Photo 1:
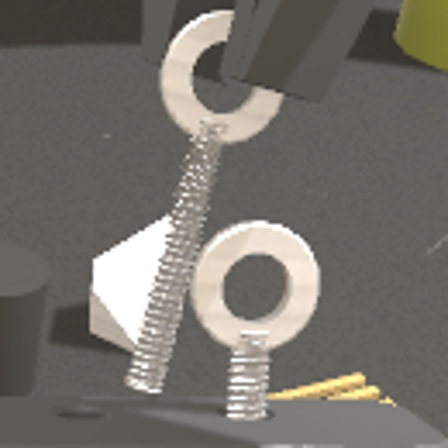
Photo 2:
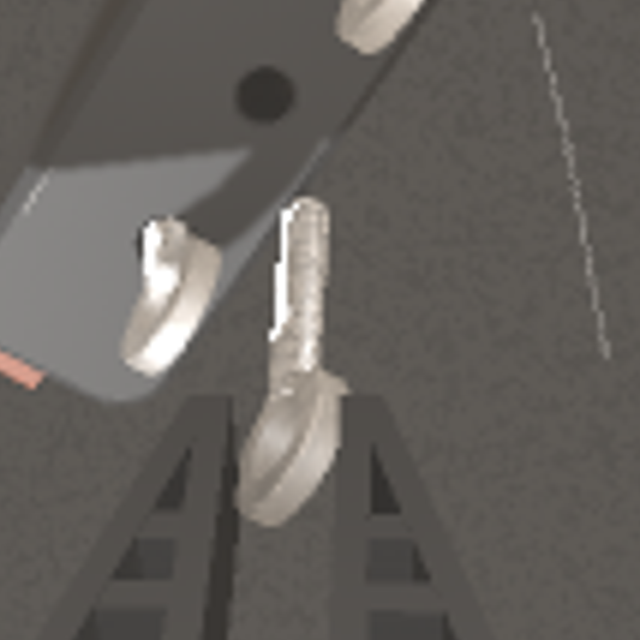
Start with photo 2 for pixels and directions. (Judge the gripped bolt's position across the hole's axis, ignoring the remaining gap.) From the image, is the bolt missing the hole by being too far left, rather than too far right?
No
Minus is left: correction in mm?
-1 mm
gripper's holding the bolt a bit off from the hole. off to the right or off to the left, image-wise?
to the right
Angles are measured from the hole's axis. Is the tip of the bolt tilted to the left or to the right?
The tip is tilted to the right.
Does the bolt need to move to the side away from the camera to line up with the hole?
No
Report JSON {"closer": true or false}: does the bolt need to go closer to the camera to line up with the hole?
{"closer": true}
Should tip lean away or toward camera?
away
